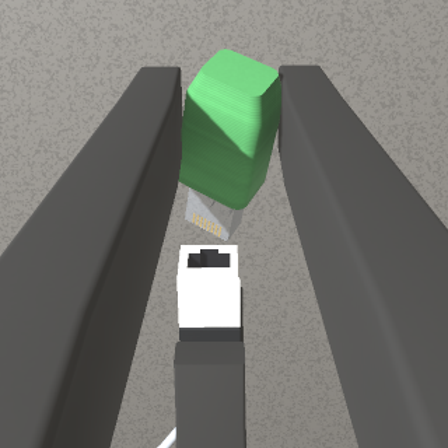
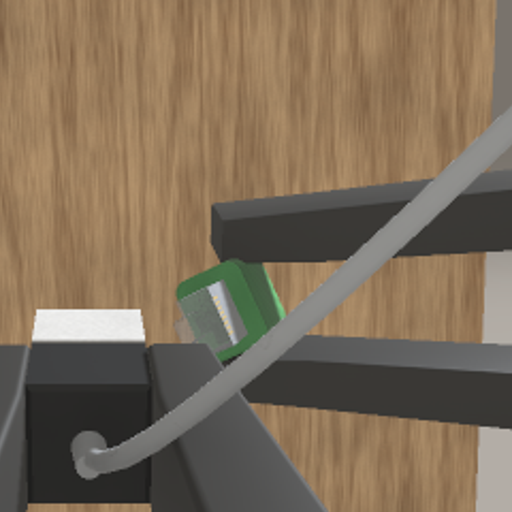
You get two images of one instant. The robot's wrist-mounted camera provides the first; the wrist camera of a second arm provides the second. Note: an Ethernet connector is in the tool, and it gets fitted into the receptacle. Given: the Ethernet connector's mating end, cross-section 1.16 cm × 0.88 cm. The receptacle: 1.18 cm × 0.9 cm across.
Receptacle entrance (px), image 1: [209, 260]
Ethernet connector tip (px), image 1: [212, 221]
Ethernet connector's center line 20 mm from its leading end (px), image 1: [223, 162]
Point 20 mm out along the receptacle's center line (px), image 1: [207, 196]
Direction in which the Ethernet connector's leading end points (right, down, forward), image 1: [-0.12, 0.77, 0.62]
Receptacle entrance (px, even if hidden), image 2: [88, 359]
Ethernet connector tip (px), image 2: [204, 324]
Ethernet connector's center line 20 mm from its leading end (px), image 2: [225, 309]
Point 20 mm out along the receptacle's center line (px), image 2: [88, 322]
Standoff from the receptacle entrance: 25.0 mm
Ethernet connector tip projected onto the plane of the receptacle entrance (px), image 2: [220, 370]
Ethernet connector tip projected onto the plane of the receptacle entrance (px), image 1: [214, 309]

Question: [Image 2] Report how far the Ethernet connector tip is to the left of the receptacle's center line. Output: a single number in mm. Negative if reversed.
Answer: -20.3

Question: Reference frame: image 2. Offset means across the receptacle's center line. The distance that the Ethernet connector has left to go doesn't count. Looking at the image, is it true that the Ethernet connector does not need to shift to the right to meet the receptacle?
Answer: Yes

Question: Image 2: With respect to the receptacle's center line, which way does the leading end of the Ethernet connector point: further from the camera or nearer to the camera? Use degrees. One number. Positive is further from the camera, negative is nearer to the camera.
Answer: -12.0

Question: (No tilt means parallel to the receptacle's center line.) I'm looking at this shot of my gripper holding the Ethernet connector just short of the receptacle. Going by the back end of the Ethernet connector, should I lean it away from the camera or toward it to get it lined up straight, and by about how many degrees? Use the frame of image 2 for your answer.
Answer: Toward the camera, 12.0°

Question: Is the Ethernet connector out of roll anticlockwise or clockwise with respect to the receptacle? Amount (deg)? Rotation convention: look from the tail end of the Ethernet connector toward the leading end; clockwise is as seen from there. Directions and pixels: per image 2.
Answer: 27.5° clockwise

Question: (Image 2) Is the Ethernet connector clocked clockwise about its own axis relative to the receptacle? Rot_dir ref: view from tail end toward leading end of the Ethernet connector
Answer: Yes

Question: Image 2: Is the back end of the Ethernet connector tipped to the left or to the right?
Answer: right

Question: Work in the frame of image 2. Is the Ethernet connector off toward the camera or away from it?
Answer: away

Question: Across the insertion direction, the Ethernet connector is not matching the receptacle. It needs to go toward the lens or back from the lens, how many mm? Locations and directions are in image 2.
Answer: Toward the lens, 5.7 mm.
